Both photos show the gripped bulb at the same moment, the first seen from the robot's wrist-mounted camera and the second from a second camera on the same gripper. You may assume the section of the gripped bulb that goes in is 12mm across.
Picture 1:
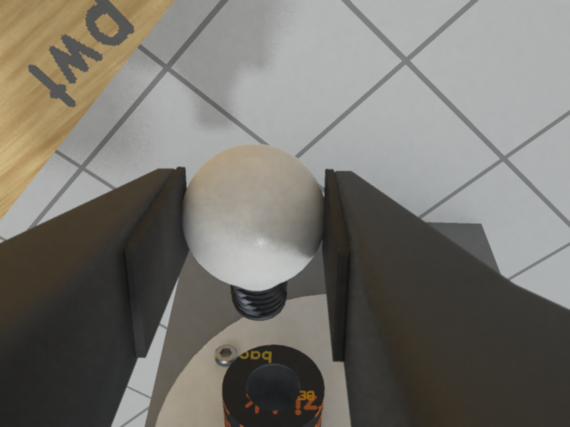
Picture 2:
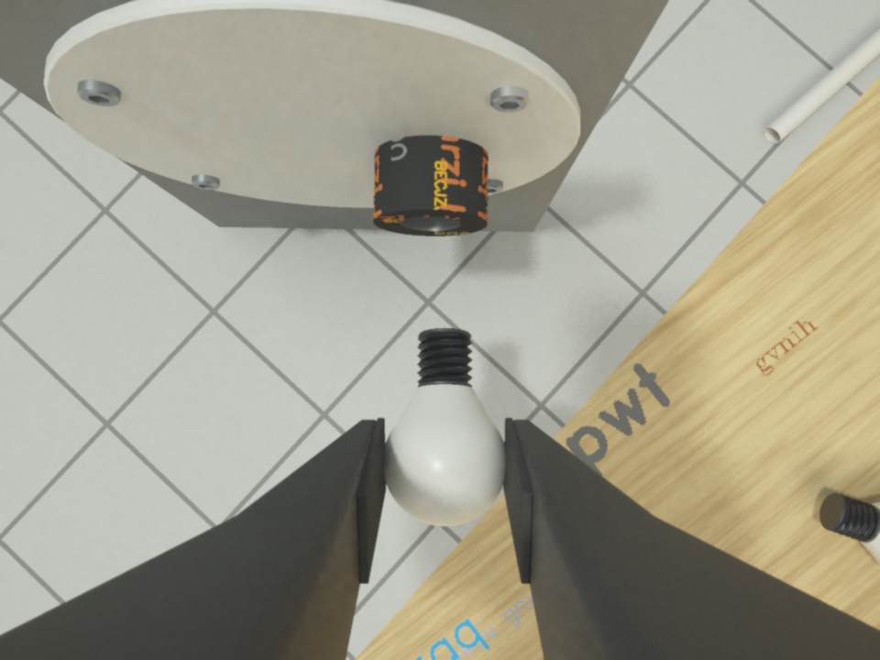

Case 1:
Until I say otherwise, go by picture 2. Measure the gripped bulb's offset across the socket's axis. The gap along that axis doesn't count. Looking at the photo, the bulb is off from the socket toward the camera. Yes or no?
No

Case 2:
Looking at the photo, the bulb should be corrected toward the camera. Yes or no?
Yes

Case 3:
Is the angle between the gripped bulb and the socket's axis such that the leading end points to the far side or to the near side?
far side

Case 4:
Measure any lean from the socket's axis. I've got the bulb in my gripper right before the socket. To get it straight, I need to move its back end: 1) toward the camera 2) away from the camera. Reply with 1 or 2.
2

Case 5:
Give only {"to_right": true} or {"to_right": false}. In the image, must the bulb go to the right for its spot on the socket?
{"to_right": false}

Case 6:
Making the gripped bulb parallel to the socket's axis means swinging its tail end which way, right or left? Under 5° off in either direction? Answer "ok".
ok
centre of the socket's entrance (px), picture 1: [273, 386]
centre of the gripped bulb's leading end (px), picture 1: [259, 298]
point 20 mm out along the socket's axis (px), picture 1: [273, 330]
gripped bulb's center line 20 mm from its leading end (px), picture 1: [255, 240]
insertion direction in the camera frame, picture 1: [-0.02, 0.78, 0.63]
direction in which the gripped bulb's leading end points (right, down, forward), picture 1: [0.00, 0.66, 0.75]
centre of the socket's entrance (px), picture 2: [430, 224]
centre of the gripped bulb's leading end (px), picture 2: [444, 334]
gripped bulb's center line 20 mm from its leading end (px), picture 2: [444, 427]
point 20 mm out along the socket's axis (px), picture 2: [428, 319]
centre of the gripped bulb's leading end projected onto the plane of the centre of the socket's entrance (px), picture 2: [446, 231]
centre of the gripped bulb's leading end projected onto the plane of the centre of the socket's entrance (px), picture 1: [260, 361]
